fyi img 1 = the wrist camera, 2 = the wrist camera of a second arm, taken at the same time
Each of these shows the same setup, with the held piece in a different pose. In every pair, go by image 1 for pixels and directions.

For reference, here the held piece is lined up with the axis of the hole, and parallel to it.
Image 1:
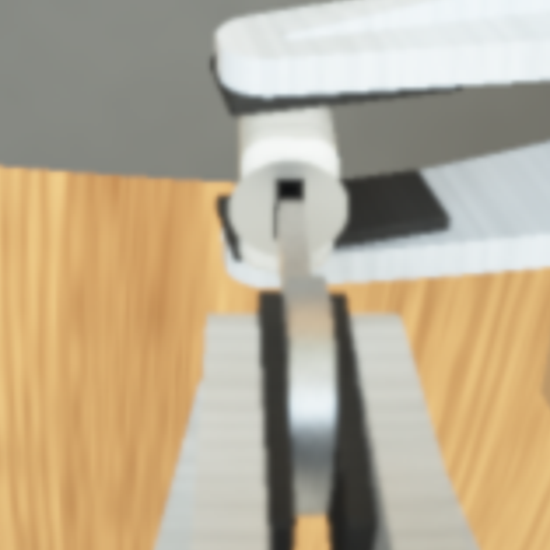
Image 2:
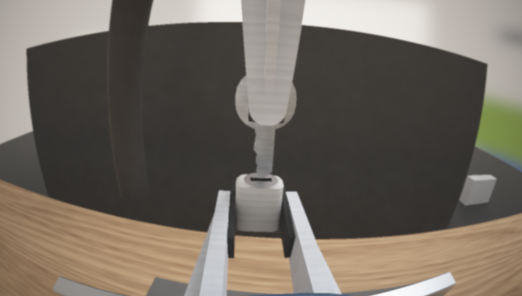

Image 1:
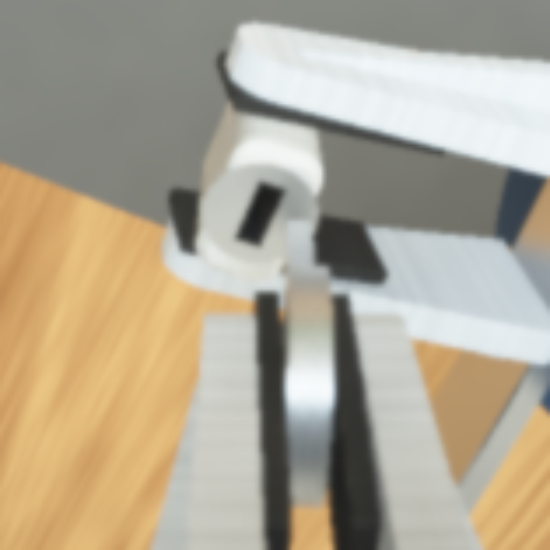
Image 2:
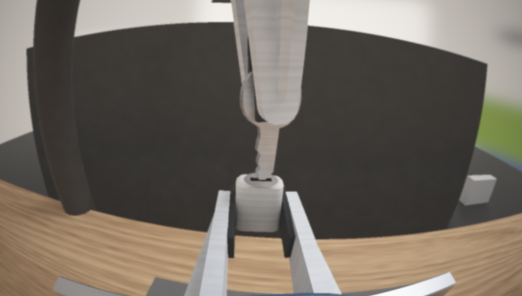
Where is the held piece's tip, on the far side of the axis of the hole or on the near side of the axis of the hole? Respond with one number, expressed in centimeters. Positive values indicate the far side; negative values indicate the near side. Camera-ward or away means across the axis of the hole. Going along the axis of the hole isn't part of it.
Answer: +0.22
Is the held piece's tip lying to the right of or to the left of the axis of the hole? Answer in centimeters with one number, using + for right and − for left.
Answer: +0.43
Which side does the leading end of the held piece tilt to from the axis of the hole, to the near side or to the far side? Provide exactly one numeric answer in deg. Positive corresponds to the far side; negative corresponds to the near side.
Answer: +4.6
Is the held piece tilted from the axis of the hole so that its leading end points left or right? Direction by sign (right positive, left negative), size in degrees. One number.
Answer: +0.8
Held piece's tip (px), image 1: (297, 240)

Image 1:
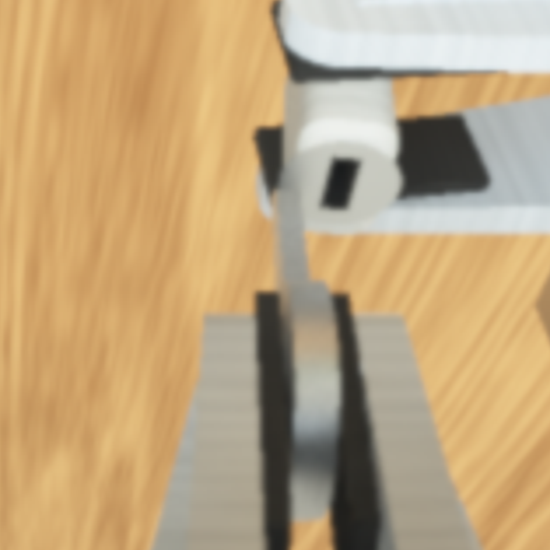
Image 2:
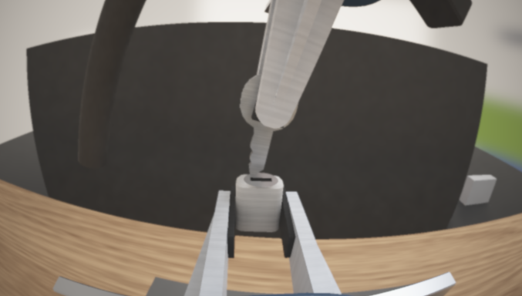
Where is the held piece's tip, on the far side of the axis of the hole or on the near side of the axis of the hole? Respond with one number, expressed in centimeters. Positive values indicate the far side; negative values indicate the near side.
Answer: +0.23
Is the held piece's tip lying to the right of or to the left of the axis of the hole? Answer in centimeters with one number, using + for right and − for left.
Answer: -0.66
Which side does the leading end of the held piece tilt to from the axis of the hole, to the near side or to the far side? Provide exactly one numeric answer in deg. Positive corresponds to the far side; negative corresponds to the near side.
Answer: +9.2
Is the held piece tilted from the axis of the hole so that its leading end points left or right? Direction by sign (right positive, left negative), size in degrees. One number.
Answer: -3.5
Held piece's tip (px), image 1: (283, 201)

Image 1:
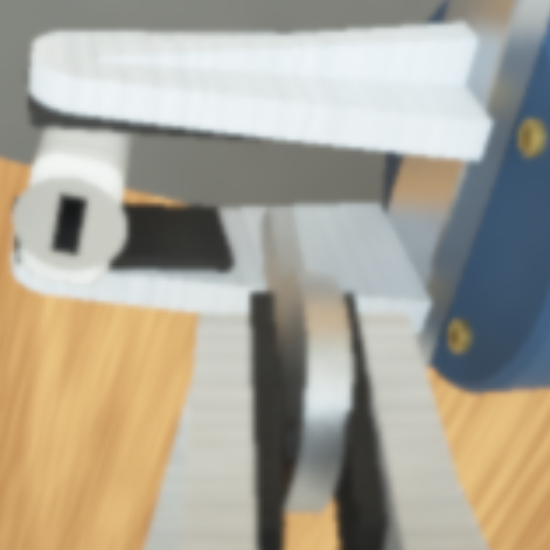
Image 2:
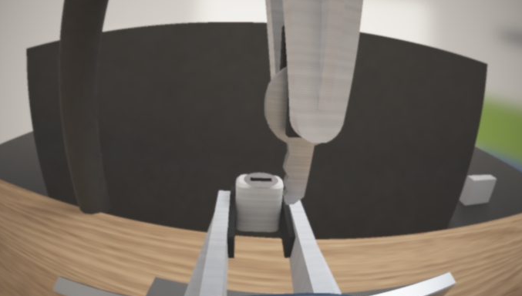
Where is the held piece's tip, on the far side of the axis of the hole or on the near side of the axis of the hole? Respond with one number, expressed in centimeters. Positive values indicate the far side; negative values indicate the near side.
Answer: -0.51
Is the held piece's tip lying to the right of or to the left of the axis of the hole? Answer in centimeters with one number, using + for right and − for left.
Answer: +2.43
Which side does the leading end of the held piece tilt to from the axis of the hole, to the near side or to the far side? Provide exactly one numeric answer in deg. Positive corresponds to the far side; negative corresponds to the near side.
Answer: +2.9
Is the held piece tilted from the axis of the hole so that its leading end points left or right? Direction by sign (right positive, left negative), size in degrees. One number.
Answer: -3.1
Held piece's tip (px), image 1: (273, 223)

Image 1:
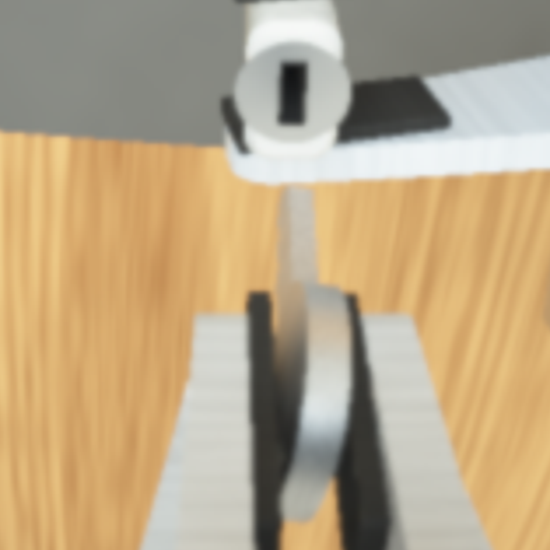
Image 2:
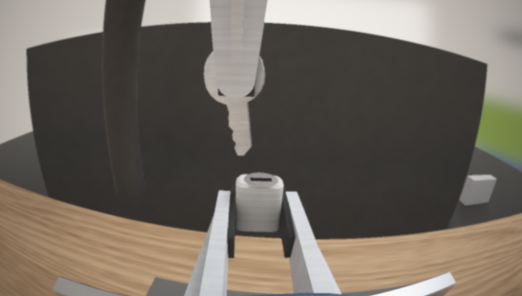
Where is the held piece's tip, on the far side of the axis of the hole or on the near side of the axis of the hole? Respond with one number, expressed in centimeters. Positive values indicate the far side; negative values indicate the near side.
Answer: +0.82
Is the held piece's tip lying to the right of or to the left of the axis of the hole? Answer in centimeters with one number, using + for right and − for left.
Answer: -0.12
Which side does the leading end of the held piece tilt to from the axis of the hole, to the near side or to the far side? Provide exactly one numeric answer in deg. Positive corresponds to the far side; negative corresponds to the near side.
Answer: -7.1
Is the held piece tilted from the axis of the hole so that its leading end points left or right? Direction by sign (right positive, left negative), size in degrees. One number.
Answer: +1.8
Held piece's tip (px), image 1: (292, 197)

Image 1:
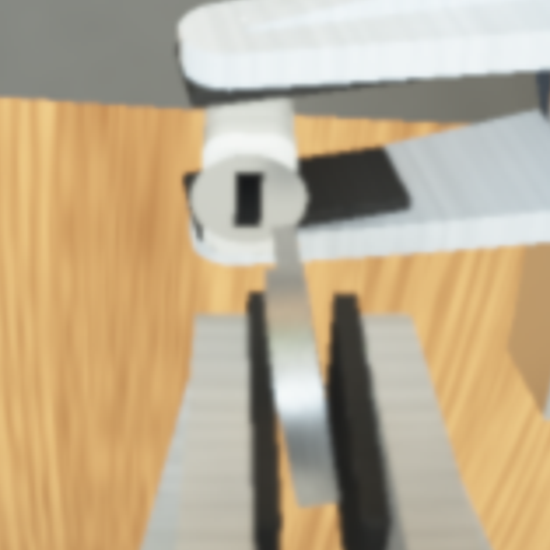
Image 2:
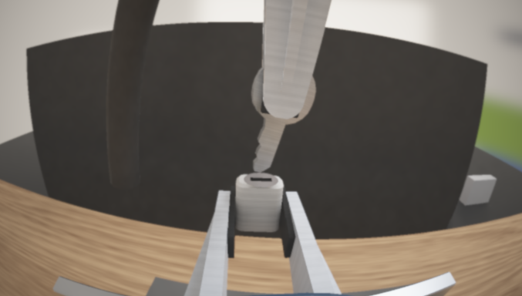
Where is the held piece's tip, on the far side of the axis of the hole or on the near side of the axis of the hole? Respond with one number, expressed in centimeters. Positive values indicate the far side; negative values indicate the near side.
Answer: +0.23
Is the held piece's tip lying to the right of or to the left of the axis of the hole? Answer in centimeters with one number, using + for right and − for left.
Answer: +0.45
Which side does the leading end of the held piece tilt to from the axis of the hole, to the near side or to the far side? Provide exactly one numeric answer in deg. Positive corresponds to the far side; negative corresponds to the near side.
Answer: +15.2
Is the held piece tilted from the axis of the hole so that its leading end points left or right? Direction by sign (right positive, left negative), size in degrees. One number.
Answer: -0.7
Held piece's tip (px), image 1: (287, 244)
